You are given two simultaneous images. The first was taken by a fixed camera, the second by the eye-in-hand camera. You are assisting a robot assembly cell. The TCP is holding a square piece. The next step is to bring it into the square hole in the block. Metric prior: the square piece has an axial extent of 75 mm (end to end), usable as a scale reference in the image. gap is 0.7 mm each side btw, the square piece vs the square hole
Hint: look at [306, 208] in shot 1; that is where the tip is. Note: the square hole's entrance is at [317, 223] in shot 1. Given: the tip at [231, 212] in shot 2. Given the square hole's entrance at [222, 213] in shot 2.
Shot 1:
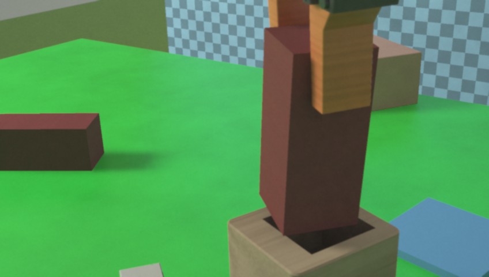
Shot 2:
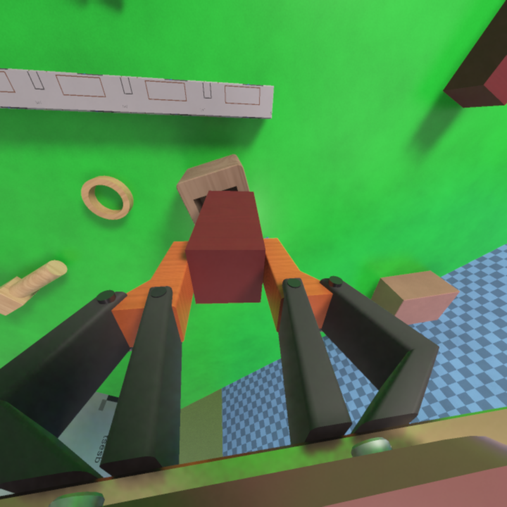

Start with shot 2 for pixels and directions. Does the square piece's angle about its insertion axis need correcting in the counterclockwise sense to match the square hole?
Yes.
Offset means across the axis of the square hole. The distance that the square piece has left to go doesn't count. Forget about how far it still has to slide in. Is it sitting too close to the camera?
Yes
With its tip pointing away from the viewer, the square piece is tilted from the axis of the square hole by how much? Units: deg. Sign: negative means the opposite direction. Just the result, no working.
-1
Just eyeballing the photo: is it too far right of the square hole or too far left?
It's too far right.
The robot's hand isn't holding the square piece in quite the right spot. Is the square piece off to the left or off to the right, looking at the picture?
It's off to the right.
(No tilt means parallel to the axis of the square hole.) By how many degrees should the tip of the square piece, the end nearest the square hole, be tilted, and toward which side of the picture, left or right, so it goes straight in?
5° to the left
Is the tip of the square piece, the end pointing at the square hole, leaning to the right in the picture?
Yes
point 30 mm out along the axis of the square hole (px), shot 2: [223, 230]
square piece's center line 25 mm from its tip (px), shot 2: [230, 227]
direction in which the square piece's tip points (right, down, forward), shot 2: [-0.06, -0.58, 0.81]
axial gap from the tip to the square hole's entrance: 3.7 mm
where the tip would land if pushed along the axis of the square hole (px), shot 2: [231, 210]
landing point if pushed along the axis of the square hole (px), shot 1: [306, 216]
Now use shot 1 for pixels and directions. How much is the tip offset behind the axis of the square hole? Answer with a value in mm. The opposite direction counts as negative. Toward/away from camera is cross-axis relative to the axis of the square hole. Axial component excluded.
5.7
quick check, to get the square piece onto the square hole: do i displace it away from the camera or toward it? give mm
toward the camera, 5.7 mm
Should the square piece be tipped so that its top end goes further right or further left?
left
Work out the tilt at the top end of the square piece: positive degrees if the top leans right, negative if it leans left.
+3°
